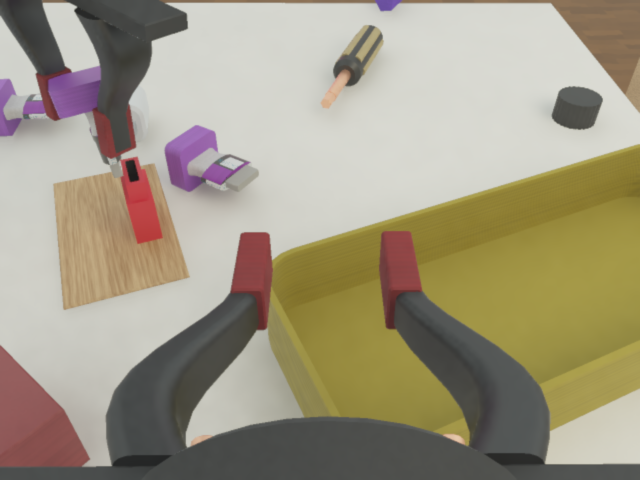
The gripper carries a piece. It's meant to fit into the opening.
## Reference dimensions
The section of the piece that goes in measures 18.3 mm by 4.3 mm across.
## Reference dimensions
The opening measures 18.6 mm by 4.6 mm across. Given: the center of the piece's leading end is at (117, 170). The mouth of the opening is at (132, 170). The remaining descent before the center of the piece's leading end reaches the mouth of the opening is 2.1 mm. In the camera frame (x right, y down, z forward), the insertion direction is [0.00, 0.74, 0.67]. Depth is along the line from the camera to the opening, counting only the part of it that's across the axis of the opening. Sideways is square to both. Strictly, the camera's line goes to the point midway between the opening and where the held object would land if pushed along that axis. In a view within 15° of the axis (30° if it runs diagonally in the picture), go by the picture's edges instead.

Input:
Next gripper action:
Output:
Swing the piece's rear end 5° right and 13° towards the camera, pivoting on its bottom. Shift the piece 6 mm right and 1 mm away from the camera. Then slide it straight in.
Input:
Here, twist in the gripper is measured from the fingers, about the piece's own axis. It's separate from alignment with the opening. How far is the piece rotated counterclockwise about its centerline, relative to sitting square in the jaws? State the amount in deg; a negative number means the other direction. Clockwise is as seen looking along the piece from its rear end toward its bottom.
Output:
-27
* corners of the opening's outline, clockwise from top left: (124, 161), (134, 159), (140, 180), (129, 182)
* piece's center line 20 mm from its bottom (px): (101, 130)
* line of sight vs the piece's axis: 70°
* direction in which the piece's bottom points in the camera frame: [0.16, 0.84, 0.52]
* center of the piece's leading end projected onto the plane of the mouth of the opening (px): (118, 174)
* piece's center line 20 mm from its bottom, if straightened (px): (106, 133)
